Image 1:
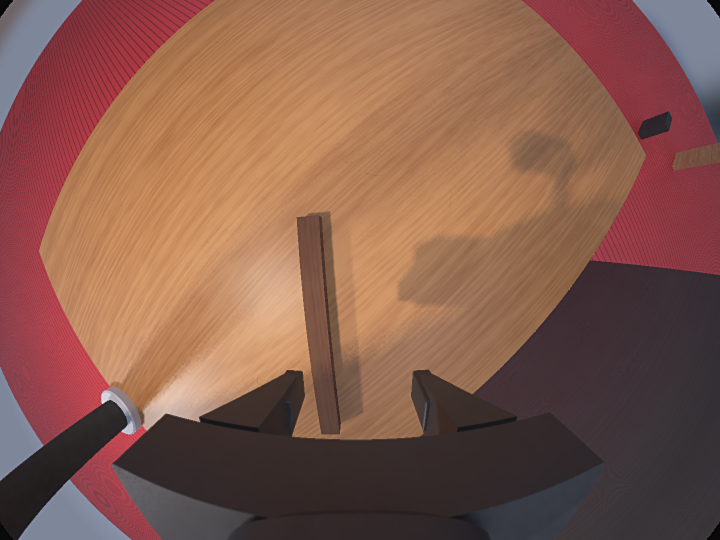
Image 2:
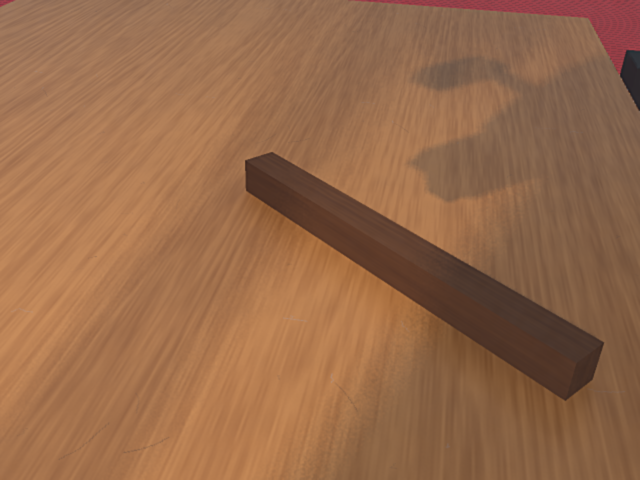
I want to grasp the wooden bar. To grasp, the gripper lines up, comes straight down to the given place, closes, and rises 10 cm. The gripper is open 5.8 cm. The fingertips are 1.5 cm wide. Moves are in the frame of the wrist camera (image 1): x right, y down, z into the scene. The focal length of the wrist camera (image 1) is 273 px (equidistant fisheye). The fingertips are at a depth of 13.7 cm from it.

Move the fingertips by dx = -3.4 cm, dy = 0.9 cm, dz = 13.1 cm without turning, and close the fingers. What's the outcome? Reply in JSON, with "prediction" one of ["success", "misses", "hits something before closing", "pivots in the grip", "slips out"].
{"prediction": "misses"}
